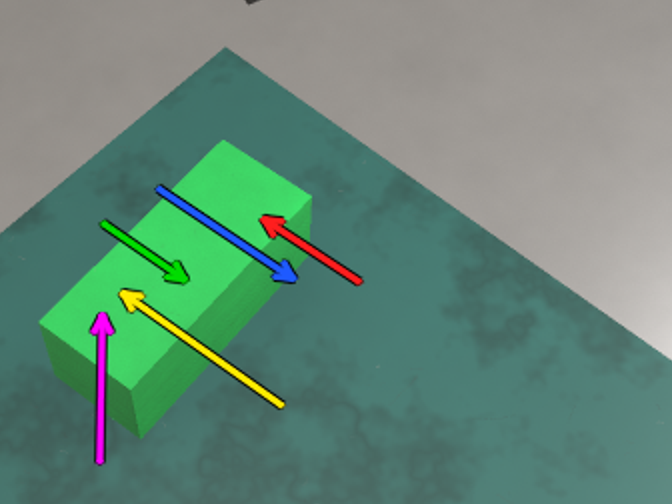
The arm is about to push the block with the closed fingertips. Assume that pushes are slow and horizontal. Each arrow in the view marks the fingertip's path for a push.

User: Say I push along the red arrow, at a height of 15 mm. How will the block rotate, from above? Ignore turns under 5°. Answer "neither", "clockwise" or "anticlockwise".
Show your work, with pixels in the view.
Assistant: The push goes from [358, 281] to [264, 219].
In the view, it goes mostly left.
The center of mass is at [182, 286]. Projected to the push's height, it's at [183, 296].
The push's line passes above the center of mass.
Pushing left, above the center of mass, turns it counterclockwise.
Answer: anticlockwise
